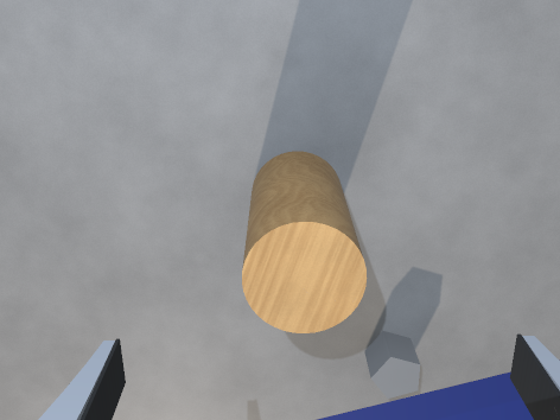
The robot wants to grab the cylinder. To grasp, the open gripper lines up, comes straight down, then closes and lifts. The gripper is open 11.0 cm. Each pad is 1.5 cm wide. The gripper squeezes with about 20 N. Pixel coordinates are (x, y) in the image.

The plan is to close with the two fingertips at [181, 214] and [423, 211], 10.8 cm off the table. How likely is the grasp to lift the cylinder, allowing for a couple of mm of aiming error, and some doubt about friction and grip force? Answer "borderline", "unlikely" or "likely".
unlikely
